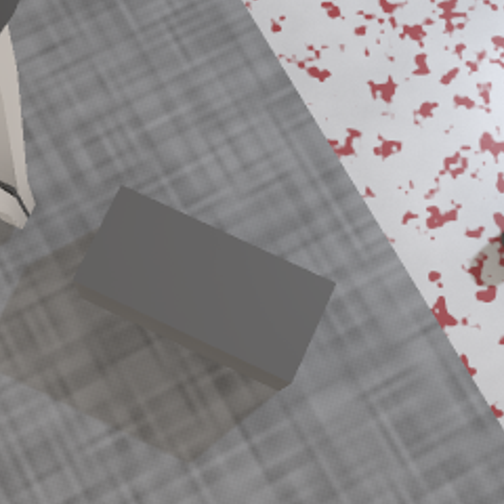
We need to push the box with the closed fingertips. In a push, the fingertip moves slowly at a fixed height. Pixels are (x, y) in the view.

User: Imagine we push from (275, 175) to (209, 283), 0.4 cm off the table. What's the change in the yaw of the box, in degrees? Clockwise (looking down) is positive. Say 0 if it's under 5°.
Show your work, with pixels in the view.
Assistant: In the view, it goes mostly down.
The center of mass is at (202, 291). Projected to the push's height, it's at (201, 297).
The push's line passes through the center of mass.
Pushing down, through the center of mass, slides it with almost no turn.
Answer: 0
